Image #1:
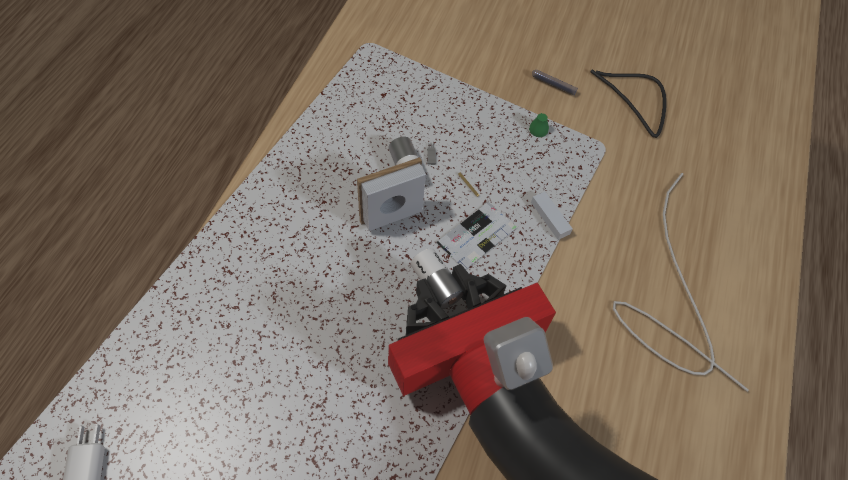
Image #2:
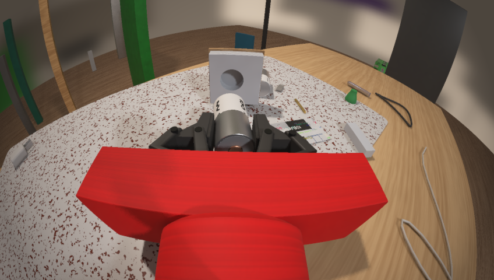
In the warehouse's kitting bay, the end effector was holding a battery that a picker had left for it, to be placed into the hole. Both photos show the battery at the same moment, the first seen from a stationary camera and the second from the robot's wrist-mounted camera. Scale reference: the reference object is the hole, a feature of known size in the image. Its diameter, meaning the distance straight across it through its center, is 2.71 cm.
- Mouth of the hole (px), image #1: (392, 204)
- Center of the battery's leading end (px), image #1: (422, 257)
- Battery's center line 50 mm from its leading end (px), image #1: (452, 300)
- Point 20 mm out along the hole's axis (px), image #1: (401, 220)
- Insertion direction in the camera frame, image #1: [-0.42, -0.79, 0.44]
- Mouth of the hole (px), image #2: (231, 80)
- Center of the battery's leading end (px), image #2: (229, 106)
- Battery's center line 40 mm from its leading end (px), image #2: (233, 139)
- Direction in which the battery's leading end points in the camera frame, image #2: [-0.15, -0.67, 0.72]
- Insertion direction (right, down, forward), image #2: [-0.04, -0.67, 0.74]
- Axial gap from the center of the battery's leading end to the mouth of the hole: 6.64 cm
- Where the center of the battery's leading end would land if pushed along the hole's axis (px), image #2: (231, 76)
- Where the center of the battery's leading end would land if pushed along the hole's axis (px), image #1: (392, 201)
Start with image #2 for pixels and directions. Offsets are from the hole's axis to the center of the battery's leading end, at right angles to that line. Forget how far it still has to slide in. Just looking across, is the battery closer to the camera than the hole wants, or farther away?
closer
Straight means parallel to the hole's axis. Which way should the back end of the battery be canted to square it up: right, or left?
It should be canted left.
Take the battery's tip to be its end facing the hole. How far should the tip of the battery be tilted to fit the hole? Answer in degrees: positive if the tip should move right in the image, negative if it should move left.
+6.5°
